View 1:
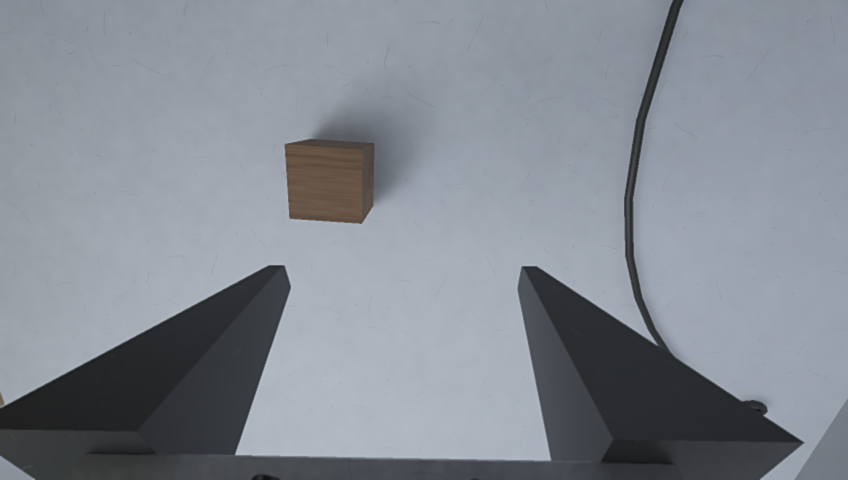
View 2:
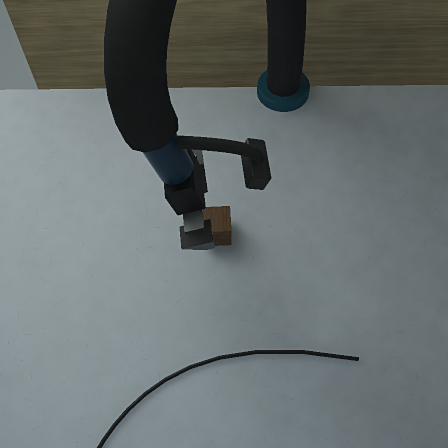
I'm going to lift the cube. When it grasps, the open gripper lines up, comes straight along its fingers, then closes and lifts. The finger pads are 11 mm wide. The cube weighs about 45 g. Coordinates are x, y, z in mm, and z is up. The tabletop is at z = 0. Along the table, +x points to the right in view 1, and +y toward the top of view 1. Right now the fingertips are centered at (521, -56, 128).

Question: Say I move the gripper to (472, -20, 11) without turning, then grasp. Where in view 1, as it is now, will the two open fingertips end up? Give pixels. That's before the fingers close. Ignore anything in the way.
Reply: (276, 141) and (402, 140)

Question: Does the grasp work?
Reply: Yes.

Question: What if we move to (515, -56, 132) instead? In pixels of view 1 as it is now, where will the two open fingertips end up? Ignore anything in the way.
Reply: (266, 280) and (504, 281)

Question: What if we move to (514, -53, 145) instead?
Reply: (242, 289) and (512, 291)

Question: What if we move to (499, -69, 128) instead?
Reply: (233, 307) and (455, 309)
